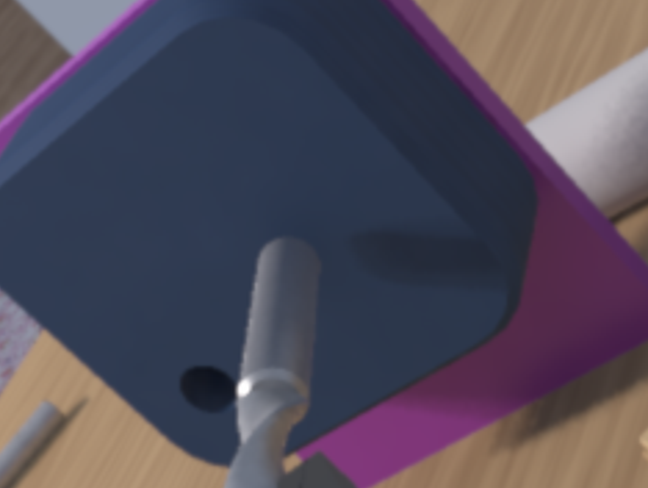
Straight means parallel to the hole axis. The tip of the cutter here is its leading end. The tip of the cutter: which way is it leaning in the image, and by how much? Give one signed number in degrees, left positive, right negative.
6°

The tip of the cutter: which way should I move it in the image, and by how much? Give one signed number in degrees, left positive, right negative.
-6°

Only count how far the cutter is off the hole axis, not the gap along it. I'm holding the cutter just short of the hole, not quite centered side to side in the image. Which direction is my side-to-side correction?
Leftward.

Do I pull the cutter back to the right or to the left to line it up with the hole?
left

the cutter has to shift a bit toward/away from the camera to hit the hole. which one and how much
away, 24.1 mm

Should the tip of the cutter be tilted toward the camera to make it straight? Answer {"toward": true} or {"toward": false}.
{"toward": true}

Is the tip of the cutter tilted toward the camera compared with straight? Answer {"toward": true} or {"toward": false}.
{"toward": false}

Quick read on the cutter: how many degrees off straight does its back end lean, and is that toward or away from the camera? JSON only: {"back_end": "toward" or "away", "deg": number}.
{"back_end": "toward", "deg": 12}
